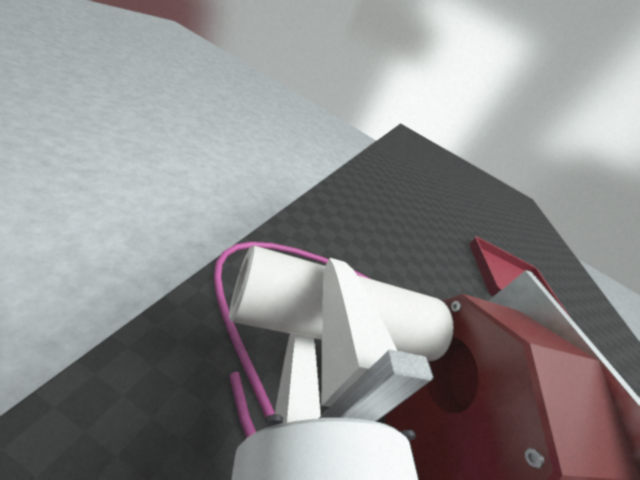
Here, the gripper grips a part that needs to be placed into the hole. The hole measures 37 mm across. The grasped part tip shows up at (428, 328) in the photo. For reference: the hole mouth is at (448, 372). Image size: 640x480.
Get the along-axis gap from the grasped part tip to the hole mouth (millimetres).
5.7
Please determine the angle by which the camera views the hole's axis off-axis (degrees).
46
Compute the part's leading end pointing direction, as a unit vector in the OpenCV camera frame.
[0.90, 0.29, 0.32]
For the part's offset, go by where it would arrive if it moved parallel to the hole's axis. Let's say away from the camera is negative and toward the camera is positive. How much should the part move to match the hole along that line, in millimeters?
+11.6 mm
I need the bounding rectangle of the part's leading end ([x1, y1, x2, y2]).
[408, 297, 452, 360]
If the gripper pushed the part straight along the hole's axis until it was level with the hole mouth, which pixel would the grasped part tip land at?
(436, 330)
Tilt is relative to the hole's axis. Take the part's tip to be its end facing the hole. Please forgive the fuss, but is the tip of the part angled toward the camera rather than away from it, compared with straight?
No
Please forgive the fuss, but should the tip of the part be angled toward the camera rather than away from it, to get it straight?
Yes
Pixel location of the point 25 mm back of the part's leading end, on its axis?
(392, 319)
